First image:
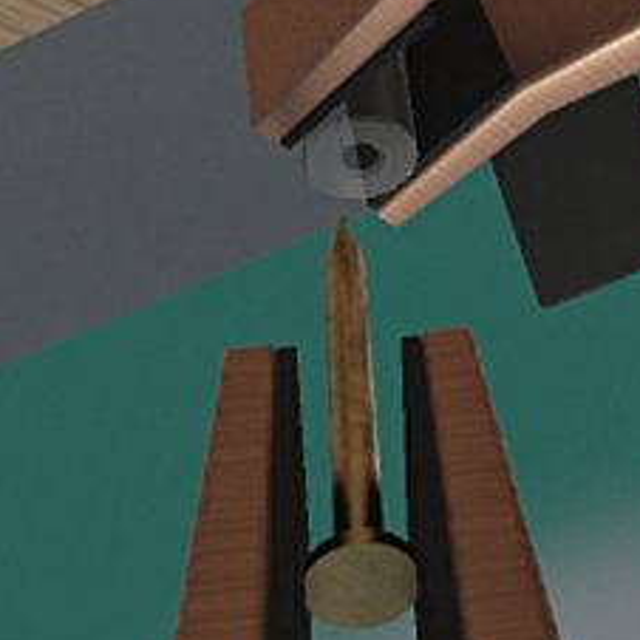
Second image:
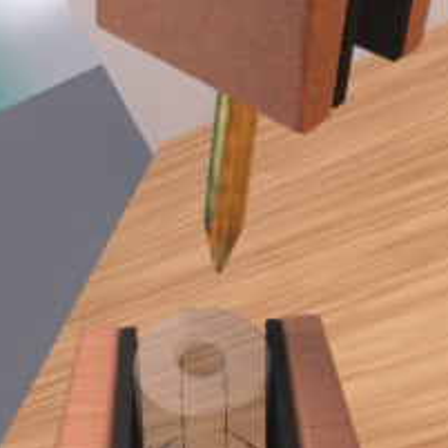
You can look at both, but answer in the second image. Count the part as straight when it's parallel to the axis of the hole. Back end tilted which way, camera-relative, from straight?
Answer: Toward the camera.
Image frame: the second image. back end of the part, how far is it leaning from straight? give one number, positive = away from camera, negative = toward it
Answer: -6°
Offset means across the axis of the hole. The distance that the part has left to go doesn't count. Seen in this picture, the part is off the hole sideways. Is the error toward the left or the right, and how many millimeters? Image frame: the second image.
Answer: Toward the right, 1.7 mm
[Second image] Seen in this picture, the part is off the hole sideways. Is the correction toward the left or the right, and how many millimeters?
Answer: Toward the left, 1.7 mm
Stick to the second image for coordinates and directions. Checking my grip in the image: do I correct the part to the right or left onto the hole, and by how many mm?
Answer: Left, 1.7 mm
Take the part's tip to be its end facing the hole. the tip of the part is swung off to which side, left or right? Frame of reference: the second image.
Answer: left
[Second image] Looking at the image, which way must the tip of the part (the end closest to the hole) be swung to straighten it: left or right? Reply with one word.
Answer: right
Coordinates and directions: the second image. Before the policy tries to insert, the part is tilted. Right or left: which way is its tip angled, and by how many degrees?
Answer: Left, 7 degrees
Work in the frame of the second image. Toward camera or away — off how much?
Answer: 1.6 mm away from the camera.
